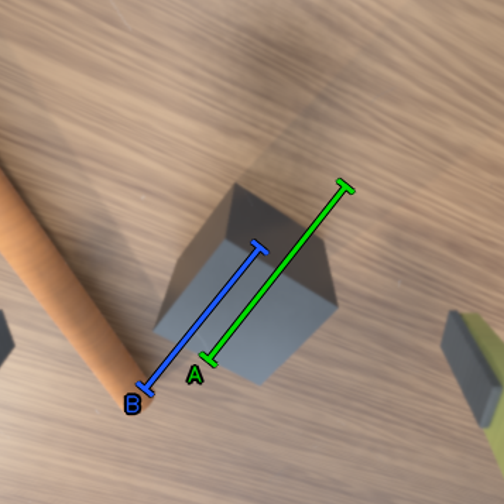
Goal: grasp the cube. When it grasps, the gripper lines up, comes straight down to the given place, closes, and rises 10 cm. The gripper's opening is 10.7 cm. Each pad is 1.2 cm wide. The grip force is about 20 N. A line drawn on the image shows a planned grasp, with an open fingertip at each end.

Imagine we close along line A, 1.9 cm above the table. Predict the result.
It's held firmly, and lifts cleanly.
